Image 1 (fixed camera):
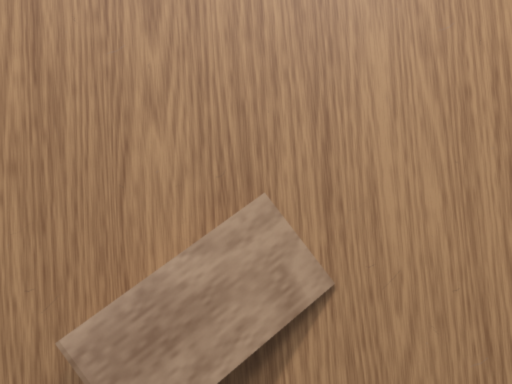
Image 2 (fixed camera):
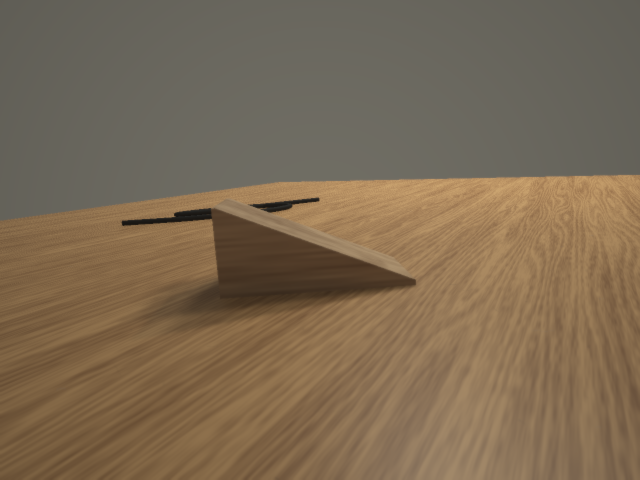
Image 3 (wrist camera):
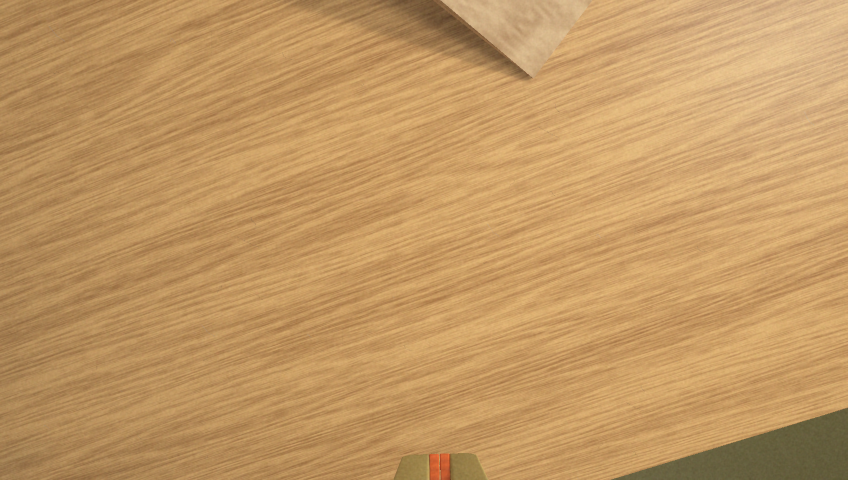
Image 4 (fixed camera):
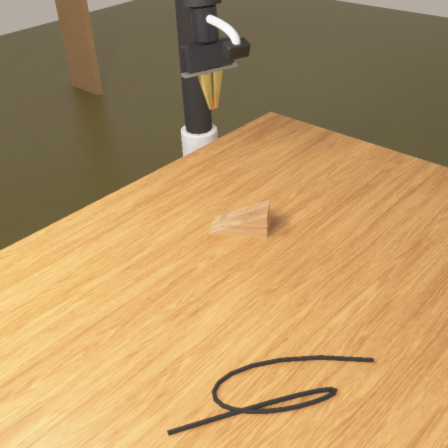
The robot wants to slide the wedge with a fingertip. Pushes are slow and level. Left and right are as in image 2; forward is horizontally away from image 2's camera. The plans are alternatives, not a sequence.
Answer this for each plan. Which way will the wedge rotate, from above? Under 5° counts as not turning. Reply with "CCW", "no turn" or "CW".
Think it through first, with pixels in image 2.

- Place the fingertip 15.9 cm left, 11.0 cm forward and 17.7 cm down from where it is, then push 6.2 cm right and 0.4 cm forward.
Center of mass: (288, 253)
Path: (165, 272) to (269, 265)
Looking along the push, its line passes 0.1 cm left of the center of mass.
That leaves almost no lever to turn it.
Answer: no turn

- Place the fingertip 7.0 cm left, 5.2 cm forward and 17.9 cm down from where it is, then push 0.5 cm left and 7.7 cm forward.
Center of mass: (288, 253)
Path: (311, 300) to (306, 261)
Looking along the push, its line passes 1.1 cm right of the center of mass.
Pushing on the right turns it counterclockwise.
Answer: CCW

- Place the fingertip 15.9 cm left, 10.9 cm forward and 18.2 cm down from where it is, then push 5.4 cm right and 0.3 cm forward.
Center of mass: (288, 253)
Path: (165, 281) to (256, 274)
The line of the push goes through the center of mass.
That leaves almost no lever to turn it.
Answer: no turn
